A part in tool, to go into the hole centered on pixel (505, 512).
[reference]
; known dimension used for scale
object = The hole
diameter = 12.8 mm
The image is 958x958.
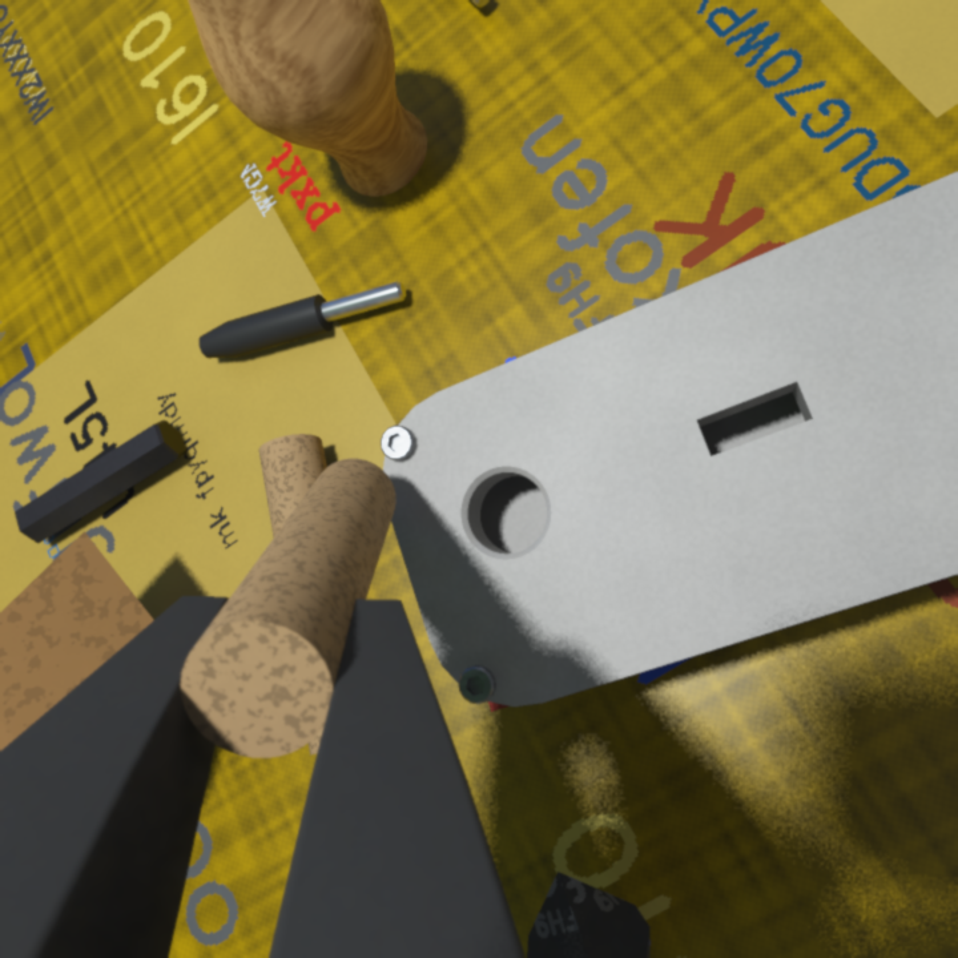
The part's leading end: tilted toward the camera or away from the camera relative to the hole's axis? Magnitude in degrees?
Away, 20°
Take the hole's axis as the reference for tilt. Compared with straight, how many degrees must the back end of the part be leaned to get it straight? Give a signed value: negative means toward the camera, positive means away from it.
+20°
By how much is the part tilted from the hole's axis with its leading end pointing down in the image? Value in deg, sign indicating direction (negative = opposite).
-16
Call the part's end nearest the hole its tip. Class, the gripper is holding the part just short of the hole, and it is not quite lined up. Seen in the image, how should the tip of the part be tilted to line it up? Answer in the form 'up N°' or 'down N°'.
down 16°
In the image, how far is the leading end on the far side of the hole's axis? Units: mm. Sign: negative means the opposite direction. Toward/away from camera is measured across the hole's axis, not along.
+21
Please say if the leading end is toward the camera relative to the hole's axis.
No
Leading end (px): (354, 498)
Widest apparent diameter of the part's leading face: 83 px
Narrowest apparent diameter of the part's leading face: 78 px
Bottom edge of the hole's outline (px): (499, 553)
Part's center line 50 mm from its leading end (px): (280, 644)
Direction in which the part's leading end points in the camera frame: [0.00, -0.25, 0.97]
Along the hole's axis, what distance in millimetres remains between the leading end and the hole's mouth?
Hard to tell from nearly end-on: probably 7 to 21 mm. A look from the side would help.
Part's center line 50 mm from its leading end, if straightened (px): (126, 467)
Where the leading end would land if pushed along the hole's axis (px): (379, 502)
